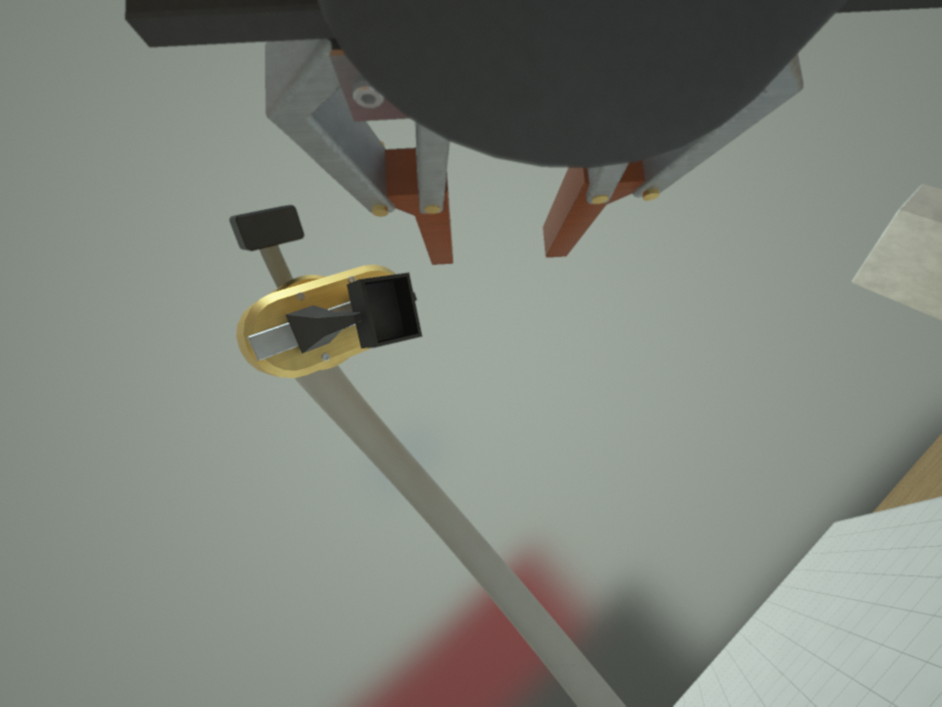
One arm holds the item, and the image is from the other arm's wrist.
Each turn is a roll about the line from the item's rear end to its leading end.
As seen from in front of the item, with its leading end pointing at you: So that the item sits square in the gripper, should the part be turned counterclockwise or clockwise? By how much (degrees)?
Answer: Counterclockwise, 9.0 degrees
